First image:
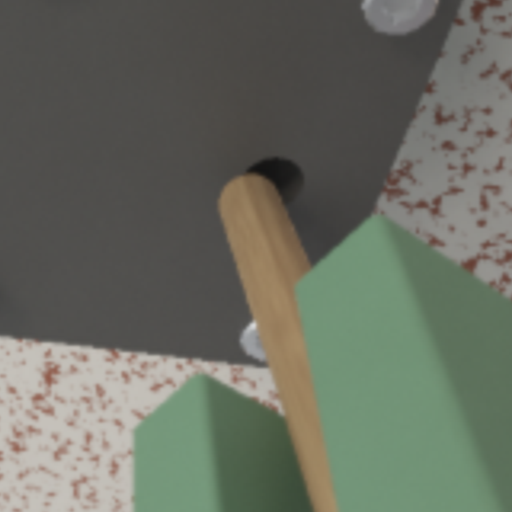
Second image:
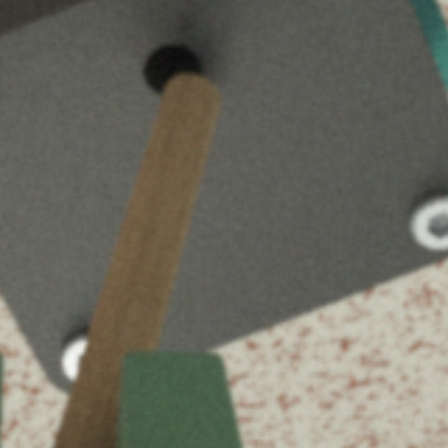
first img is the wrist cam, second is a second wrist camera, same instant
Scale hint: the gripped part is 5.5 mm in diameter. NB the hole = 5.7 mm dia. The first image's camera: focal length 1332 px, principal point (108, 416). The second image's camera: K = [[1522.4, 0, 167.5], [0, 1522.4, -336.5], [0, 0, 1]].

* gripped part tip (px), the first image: (248, 202)
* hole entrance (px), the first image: (272, 183)
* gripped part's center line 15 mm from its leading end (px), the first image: (272, 265)
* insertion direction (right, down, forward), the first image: [-0.03, -0.73, 0.68]
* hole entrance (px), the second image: (172, 70)
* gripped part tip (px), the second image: (193, 94)
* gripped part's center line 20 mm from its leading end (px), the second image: (145, 259)
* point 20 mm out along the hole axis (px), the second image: (186, 202)
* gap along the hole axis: 1.7 mm
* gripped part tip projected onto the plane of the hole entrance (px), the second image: (192, 83)
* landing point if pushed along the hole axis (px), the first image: (246, 190)
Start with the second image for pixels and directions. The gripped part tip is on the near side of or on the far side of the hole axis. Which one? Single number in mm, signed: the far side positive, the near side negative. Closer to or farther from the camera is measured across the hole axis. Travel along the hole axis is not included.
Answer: 1.7
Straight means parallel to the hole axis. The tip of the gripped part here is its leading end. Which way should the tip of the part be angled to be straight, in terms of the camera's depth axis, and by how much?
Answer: Away from the camera, 8°
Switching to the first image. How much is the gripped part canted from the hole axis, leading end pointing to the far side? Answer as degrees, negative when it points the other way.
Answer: 18
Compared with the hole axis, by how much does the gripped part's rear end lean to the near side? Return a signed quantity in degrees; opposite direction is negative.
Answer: 18
